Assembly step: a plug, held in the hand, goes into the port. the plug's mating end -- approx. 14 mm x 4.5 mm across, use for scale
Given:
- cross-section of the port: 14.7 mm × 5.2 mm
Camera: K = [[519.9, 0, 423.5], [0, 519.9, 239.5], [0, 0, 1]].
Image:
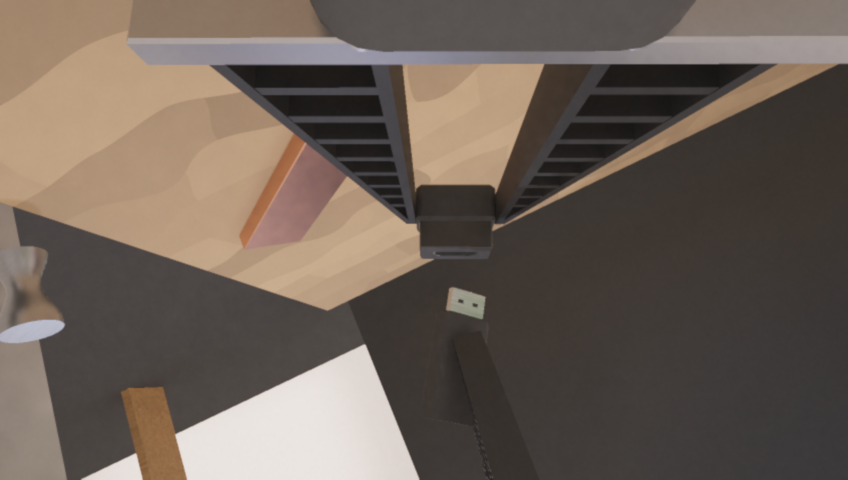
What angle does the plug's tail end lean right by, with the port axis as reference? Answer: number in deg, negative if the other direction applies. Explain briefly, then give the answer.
Tip at [466, 292]
30 mm back along its center line: [454, 375]
If it were straight, that would be at [467, 377]
The difference has a component of 12.7 px left
At about 2.86 px/mm, that's 12.7 / 2.86 = 4.4 mm
Its tail end leans asin(4.4 / 30) = 8° that way, so its tip points right
Final answer: -8
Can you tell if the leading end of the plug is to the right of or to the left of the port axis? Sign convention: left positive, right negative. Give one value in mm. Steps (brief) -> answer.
Tip at [466, 292], port at [455, 253]
Gap along the axis ≈ 13.8 mm
Pushed straight in, it lands at [465, 256]
Its miss has a component of 10.5 px right
Scale that way ≈ 2.7 px/mm
Offset = 10.5 / 2.7 = 3.9 mm
Final answer: -3.9
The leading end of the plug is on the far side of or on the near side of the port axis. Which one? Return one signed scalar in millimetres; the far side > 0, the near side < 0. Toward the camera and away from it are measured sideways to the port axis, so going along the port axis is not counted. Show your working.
Tip at [466, 292], port at [455, 253]
Gap along the axis ≈ 13.8 mm
Pushed straight in, it lands at [465, 256]
Its miss has a component of 2.7 px to the far side
Scale that way ≈ 0.68 px/mm
Offset = 2.7 / 0.68 = 4.0 mm
Final answer: 4.0
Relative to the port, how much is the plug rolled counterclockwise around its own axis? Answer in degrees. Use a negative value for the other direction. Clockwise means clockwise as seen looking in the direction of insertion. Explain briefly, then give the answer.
Across its tip, its midline runs from [450, 287] to [482, 297]
Matched to the port, that would run from [447, 289] to [485, 295]
So it's rolled about 29° clockwise
Final answer: -29
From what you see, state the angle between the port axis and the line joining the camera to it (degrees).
75°
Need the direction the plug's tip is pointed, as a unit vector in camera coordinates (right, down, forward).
[0.16, -0.93, 0.33]
